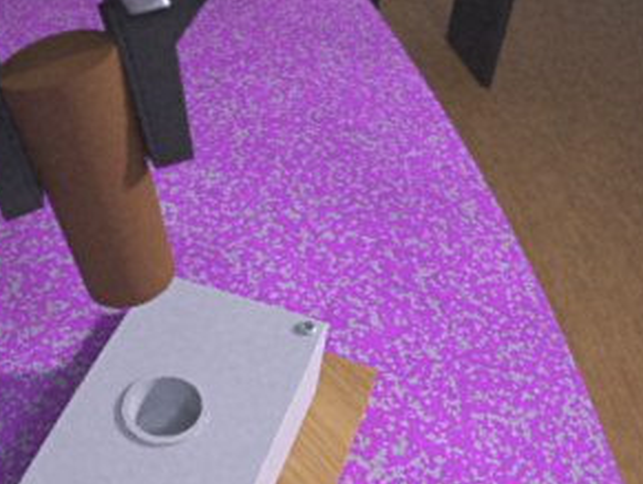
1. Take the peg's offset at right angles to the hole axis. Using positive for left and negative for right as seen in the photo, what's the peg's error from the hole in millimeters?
+5 mm

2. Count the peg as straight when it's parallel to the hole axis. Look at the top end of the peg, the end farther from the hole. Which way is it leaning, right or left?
Left

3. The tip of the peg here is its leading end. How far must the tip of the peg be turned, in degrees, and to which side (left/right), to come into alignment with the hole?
7 degrees, left

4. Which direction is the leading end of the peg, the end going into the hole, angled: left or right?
right
